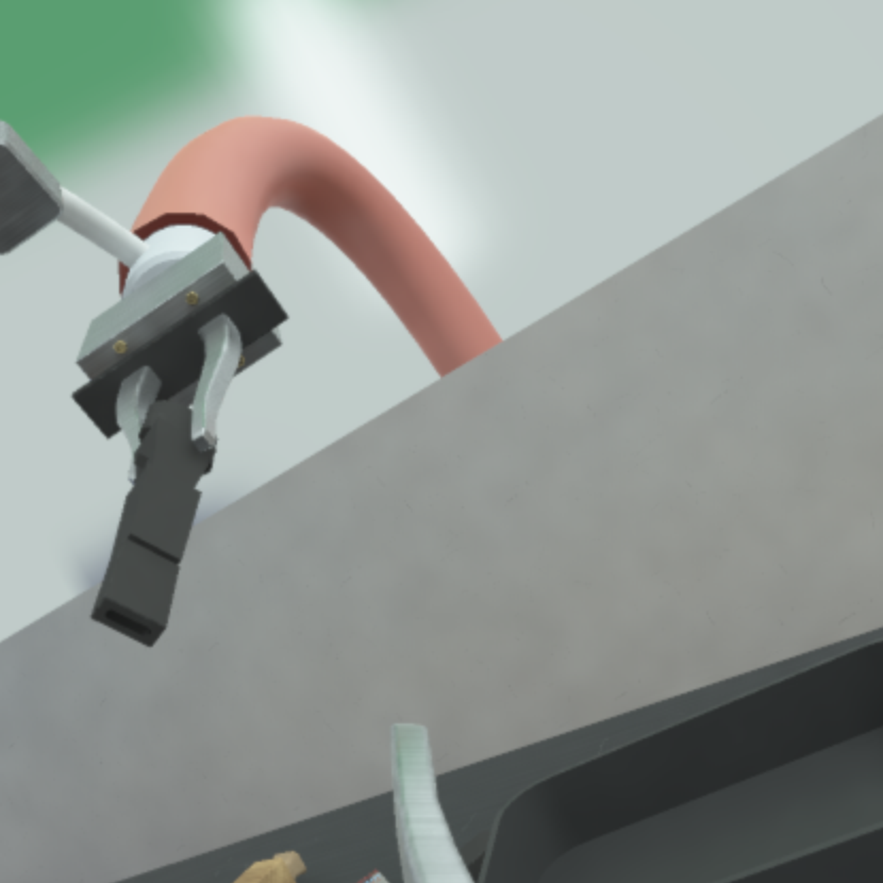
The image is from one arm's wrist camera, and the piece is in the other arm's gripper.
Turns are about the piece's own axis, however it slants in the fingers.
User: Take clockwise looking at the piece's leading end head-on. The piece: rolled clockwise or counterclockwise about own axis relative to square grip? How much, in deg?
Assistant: 23.0 degrees counterclockwise

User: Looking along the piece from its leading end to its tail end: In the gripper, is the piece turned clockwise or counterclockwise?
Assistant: Counterclockwise

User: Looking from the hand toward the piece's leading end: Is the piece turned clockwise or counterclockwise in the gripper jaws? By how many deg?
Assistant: 23.0 degrees clockwise
